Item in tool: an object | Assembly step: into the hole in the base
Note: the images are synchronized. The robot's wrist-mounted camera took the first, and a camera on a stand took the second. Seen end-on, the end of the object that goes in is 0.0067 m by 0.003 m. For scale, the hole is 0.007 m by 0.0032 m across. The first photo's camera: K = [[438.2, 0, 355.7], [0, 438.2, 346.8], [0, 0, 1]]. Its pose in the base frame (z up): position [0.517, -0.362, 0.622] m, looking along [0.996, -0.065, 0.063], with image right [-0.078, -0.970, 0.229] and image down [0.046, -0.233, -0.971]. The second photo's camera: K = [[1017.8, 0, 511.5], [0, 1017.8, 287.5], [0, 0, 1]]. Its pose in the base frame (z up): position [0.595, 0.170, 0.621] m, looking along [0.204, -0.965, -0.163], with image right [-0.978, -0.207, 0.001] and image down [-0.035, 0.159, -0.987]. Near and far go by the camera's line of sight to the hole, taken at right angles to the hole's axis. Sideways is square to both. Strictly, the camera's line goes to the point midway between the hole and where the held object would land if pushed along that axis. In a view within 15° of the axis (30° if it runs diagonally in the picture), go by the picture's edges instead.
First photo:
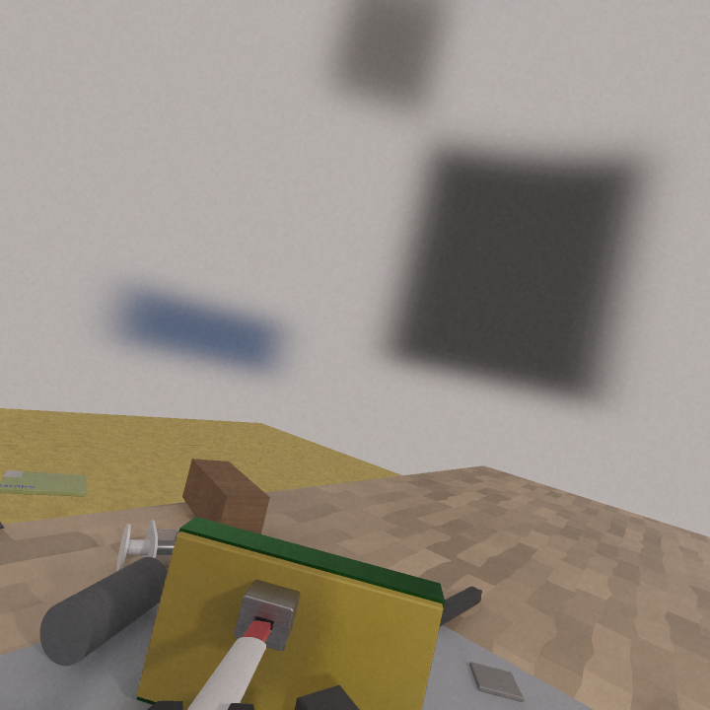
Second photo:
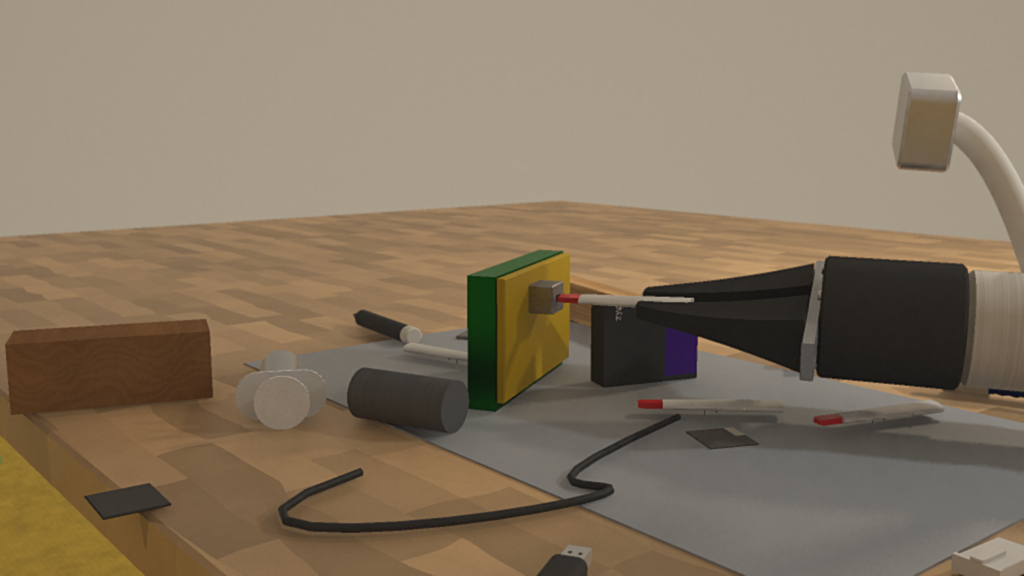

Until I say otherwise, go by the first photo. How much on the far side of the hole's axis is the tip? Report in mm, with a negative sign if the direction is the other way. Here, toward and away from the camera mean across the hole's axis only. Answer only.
0.0
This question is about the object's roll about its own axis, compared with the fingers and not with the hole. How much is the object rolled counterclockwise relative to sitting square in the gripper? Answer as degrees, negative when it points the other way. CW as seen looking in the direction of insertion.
-6
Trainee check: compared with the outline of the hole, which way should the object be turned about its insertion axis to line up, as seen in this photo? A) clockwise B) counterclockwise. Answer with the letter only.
A
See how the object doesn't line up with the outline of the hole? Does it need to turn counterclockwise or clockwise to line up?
clockwise
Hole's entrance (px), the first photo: (263, 623)
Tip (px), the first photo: (262, 624)
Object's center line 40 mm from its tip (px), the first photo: (217, 701)
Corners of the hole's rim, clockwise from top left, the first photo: (255, 616), (273, 621), (271, 630), (252, 625)
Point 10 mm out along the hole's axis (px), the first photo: (254, 639)
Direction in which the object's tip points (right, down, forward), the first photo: [0.10, 0.11, 0.99]
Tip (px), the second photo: (559, 297)
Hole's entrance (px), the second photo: (558, 297)
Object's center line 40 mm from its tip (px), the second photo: (631, 301)
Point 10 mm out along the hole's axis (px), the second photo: (575, 299)
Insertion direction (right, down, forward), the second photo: [-0.94, -0.06, 0.35]
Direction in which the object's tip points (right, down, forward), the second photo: [-0.92, -0.04, 0.38]
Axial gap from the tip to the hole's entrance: 0.6 mm
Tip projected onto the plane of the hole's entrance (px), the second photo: (558, 297)
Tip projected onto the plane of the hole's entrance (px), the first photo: (263, 623)
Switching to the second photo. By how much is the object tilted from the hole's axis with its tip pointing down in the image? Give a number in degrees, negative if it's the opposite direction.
1
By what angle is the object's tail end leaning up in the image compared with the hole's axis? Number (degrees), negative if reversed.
1
